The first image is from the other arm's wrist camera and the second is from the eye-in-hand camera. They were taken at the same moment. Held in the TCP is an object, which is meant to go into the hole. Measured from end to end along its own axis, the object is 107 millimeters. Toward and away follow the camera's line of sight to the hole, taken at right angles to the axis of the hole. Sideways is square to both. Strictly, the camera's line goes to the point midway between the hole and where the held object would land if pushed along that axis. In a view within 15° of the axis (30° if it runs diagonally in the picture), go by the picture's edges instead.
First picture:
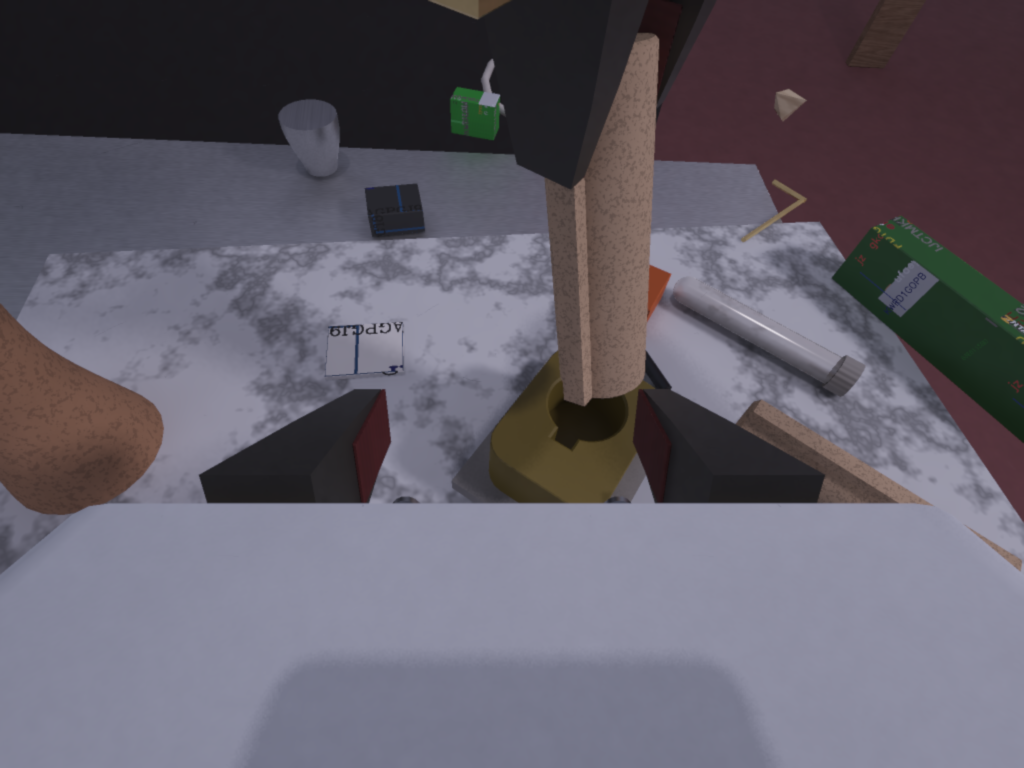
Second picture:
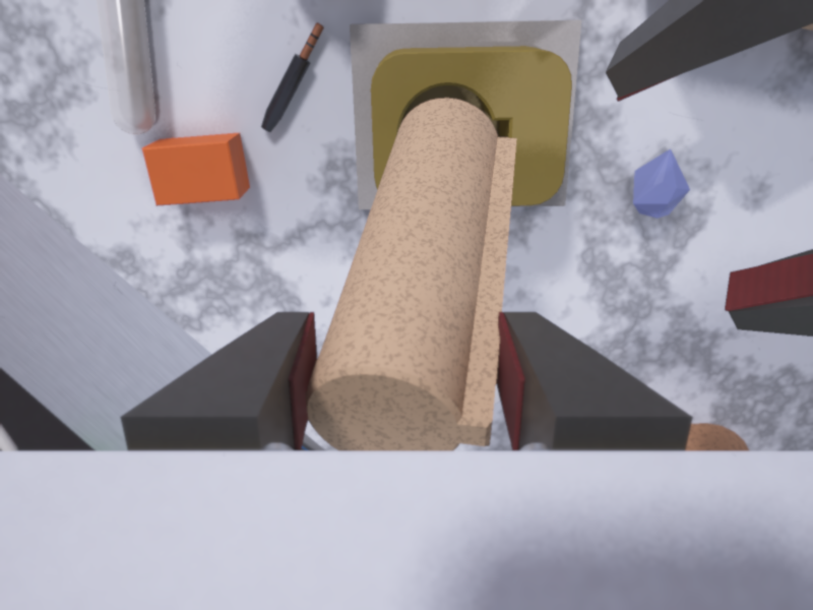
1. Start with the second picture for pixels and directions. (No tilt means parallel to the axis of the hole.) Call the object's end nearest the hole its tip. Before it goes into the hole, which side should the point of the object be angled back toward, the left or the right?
It should be angled back toward the left.

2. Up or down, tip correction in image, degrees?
Down 19°

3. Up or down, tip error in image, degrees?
Up 19°

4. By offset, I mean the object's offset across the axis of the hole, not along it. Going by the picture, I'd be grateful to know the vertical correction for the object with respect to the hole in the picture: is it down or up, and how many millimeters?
Down, 1.0 mm

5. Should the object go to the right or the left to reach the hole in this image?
The right
